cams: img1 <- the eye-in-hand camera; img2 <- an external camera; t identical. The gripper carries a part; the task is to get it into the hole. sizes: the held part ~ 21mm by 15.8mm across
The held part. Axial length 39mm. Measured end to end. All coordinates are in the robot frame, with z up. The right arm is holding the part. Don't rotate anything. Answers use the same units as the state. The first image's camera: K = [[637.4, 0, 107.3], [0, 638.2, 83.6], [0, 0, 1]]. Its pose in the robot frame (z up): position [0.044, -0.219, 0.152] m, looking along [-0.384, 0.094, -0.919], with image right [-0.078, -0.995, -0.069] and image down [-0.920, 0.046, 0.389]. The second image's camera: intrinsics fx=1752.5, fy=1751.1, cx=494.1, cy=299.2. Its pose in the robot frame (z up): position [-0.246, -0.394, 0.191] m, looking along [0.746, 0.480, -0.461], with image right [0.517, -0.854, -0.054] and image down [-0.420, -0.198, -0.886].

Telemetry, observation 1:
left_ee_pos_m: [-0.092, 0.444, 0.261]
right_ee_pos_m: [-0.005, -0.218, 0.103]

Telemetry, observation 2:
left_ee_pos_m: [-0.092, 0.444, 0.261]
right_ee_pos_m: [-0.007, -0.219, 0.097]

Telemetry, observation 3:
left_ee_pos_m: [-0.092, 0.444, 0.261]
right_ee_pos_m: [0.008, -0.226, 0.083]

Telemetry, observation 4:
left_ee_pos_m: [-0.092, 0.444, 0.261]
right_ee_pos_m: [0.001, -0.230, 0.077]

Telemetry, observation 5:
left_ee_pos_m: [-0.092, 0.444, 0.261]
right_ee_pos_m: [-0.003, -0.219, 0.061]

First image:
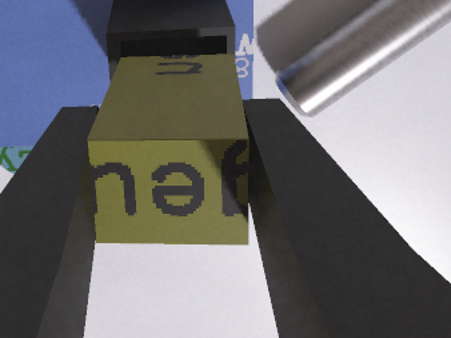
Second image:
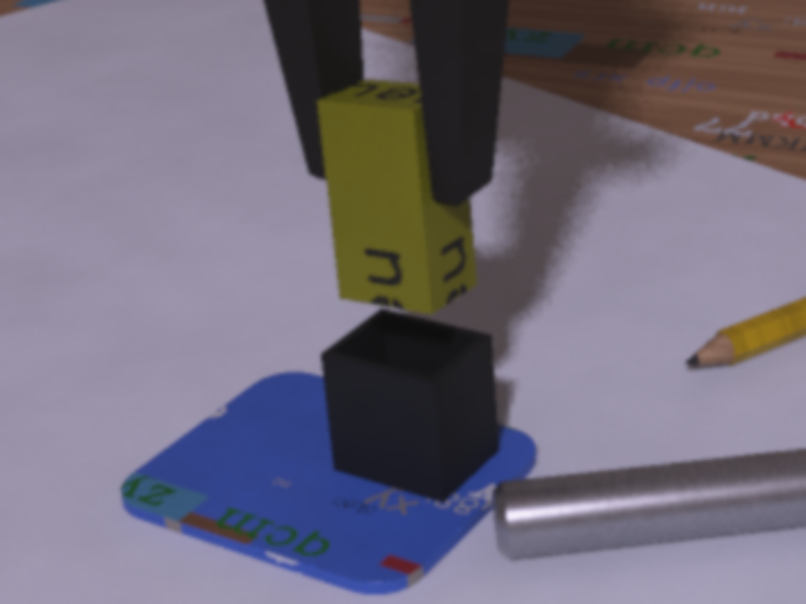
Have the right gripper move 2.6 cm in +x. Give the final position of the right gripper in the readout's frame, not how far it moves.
[0.023, -0.219, 0.061]

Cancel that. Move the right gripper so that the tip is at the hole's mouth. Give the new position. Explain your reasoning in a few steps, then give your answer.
Now at [-0.003, -0.219, 0.061]
Move by [-0.001, 0.001, -0.011]
x: -0.003 - 0.001 = -0.004
y: -0.219 + 0.001 = -0.218
z: 0.061 - 0.011 = 0.050
So: [-0.004, -0.218, 0.050]
